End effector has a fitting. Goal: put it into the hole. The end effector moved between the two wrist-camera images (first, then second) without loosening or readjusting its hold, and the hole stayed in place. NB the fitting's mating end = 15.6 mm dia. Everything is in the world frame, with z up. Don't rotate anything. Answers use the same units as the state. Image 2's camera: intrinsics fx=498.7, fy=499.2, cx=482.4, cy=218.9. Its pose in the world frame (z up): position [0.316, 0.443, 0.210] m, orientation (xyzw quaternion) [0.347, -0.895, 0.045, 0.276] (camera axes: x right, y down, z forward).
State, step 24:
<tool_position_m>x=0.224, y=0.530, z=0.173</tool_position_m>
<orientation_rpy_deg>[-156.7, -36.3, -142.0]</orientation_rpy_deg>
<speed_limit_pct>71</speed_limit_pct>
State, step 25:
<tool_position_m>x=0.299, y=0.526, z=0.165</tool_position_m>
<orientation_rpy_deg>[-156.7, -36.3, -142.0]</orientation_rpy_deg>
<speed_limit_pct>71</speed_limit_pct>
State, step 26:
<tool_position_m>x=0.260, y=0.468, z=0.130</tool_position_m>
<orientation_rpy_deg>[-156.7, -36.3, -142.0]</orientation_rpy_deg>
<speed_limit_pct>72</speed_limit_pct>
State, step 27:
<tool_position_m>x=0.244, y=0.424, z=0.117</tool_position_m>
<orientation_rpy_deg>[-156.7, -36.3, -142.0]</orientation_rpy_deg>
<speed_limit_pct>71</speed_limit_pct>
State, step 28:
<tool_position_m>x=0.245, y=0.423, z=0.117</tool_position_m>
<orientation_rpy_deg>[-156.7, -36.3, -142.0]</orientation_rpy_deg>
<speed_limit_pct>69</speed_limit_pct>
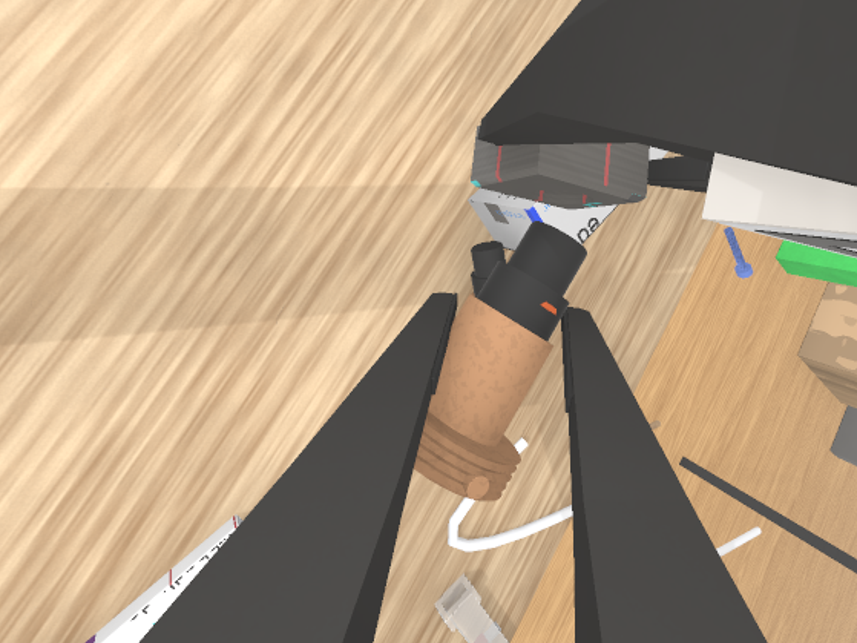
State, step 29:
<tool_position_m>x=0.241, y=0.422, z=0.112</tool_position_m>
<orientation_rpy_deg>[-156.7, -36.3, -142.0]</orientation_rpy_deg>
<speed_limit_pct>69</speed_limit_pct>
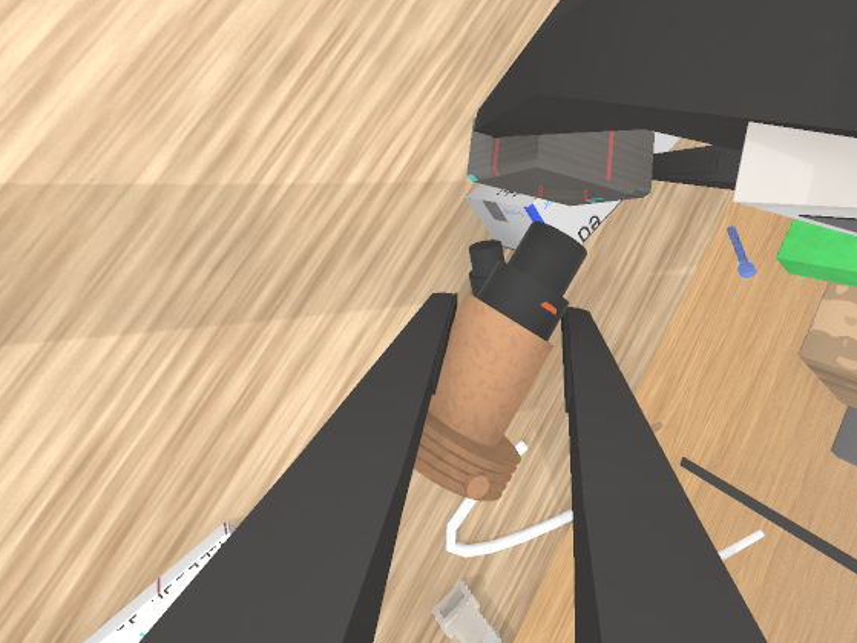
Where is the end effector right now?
x=0.241, y=0.422, z=0.112

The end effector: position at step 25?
x=0.299, y=0.526, z=0.165
